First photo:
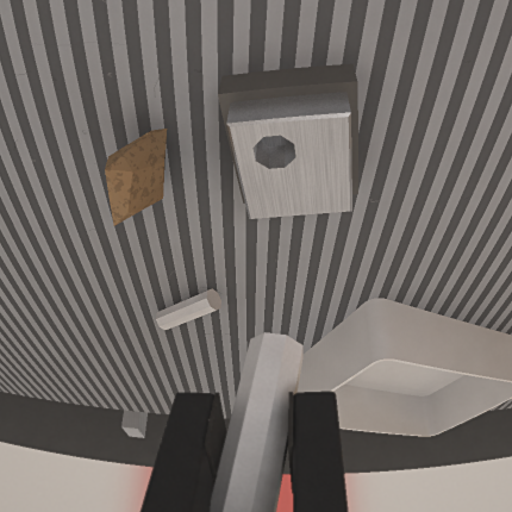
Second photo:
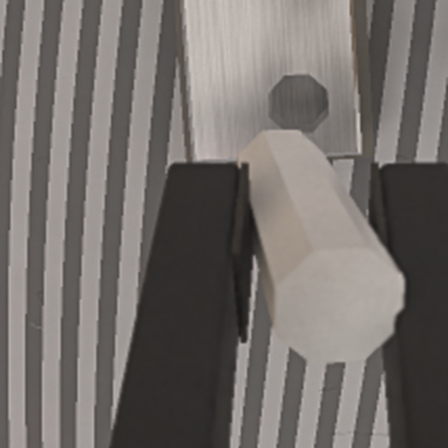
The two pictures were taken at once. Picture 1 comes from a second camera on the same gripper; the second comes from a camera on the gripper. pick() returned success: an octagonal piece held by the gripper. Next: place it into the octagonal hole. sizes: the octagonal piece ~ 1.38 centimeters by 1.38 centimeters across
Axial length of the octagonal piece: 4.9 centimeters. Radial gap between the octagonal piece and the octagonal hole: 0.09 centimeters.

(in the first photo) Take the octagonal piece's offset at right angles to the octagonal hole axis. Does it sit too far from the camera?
Yes.
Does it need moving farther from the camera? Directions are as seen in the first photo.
No.
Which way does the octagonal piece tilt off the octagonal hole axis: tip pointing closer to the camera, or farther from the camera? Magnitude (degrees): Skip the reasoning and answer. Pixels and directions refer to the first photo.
farther, 4°
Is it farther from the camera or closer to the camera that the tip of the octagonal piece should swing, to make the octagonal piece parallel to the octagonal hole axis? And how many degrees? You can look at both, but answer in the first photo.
closer, 4°
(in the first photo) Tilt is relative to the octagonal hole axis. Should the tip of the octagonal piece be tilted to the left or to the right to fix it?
The tip should be tilted to the left.
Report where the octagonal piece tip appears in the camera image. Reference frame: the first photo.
(277, 348)
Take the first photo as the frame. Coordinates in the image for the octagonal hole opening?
(274, 152)
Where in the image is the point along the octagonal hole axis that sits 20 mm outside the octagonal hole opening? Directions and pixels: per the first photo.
(273, 187)
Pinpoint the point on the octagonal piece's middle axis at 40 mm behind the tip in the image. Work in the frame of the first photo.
(246, 493)
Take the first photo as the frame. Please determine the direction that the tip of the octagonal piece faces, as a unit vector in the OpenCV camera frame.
[0.14, -0.68, 0.72]
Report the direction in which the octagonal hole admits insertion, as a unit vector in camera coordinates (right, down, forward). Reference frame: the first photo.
[-0.02, -0.74, 0.67]
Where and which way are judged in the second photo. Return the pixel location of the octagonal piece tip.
(280, 170)
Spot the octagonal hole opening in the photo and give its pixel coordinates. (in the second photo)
(298, 104)
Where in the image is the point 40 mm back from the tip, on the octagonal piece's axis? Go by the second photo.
(325, 273)
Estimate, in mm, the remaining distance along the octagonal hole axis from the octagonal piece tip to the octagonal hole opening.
81 mm
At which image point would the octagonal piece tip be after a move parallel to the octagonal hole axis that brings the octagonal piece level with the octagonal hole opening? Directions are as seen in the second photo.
(292, 100)
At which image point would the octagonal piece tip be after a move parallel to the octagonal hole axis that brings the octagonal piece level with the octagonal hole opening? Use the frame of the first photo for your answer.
(279, 154)
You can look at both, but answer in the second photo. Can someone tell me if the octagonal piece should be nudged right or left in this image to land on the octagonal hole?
It should be nudged right.
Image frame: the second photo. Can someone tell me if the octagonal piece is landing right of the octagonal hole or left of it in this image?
It's landing left of it.
